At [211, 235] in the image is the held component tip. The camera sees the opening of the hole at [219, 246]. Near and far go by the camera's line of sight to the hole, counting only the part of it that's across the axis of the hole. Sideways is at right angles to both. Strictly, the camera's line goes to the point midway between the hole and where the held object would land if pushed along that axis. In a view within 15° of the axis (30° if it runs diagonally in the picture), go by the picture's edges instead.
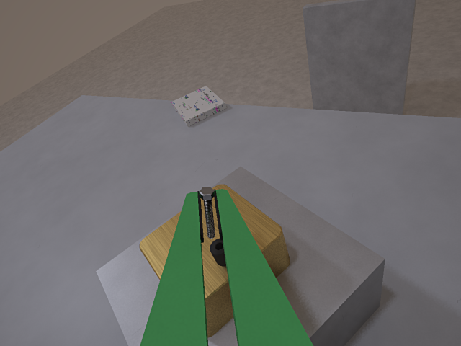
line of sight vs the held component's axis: 46°
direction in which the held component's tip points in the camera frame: [0.05, 0.84, 0.55]
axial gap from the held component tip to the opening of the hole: 8.9 mm
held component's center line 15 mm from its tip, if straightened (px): [201, 216]

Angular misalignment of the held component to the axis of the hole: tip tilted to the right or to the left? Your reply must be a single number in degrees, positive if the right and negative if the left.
-15

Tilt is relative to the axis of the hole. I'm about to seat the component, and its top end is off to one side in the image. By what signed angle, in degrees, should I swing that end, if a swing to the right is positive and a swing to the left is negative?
-15°

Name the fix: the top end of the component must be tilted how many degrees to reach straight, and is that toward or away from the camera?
3 degrees toward the camera

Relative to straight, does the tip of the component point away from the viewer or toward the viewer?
toward

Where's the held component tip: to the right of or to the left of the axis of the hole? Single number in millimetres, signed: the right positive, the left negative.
-1.2

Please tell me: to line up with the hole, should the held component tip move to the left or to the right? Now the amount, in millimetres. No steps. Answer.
1.2 mm right
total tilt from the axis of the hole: 15°
